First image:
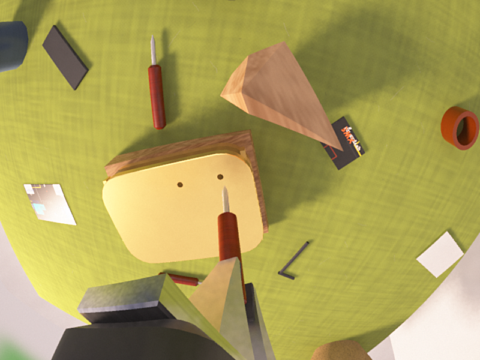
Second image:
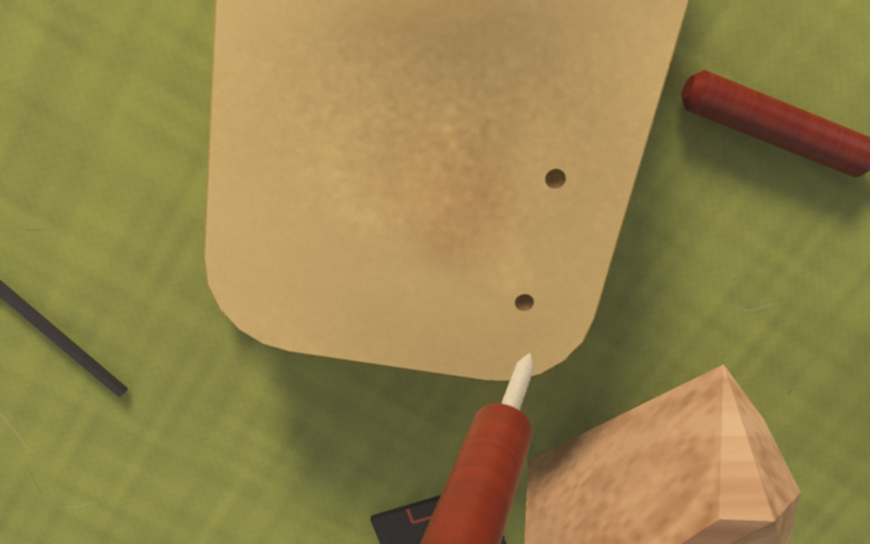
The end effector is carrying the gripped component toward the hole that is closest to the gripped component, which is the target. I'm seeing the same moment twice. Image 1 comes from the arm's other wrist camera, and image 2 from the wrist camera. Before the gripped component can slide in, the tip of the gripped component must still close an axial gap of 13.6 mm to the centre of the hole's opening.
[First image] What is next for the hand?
Swing the gripped component's back end 7° left and 15° to the near side, pivoting on its tip. Shift the gripped component 3.2 mm left and 1.5 mm to the far side. Then push it straight in.
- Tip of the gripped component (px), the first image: (224, 185)
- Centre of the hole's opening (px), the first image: (220, 177)
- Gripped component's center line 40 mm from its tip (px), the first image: (229, 246)
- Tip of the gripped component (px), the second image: (529, 354)
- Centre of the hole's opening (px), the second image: (524, 302)
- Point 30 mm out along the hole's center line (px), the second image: (543, 389)
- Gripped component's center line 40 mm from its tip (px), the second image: (477, 498)
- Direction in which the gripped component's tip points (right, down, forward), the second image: [0.28, -0.40, 0.87]
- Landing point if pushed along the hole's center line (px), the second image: (522, 318)
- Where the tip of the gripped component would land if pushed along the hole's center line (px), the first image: (225, 175)
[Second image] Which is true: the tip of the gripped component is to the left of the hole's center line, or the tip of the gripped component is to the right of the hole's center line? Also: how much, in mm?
Left, 1.1 mm
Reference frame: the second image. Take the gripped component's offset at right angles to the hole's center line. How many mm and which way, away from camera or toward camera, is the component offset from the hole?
3.3 mm away from the camera.
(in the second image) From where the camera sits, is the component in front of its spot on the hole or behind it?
behind
